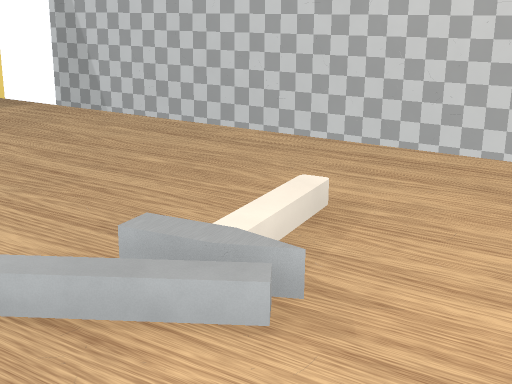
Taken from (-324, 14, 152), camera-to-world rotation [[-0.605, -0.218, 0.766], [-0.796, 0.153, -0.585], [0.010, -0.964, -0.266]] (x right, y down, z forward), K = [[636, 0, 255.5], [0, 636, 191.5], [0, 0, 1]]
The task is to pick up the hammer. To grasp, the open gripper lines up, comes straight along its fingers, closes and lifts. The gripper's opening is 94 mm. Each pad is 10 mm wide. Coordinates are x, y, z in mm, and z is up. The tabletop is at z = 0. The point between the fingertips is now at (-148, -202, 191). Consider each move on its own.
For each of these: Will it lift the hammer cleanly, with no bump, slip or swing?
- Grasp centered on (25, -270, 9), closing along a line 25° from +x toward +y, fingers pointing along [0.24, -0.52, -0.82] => No
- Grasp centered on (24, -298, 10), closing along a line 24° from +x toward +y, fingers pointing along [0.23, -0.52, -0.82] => No
